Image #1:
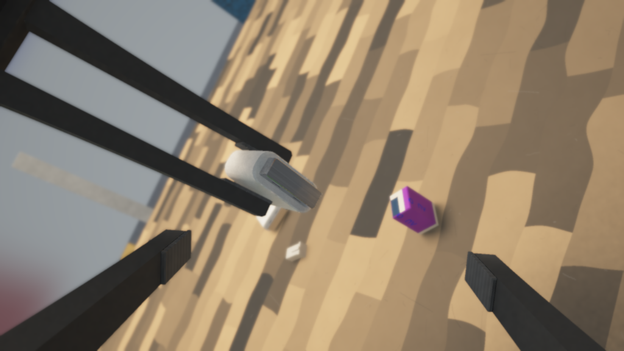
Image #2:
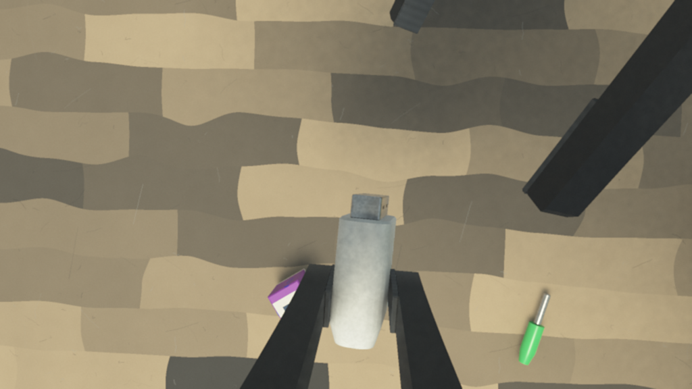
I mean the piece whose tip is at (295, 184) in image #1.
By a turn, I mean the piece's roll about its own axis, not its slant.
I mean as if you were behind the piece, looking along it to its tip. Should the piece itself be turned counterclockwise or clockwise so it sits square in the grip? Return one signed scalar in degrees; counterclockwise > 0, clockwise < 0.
-6

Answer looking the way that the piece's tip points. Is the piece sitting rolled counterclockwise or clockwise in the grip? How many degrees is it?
6° counterclockwise
